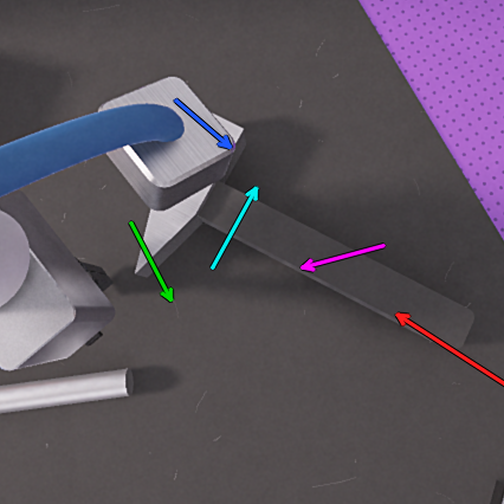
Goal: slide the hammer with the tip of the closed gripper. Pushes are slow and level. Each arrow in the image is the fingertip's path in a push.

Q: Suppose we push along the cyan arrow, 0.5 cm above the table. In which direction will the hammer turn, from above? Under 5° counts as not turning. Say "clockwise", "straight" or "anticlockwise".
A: anticlockwise
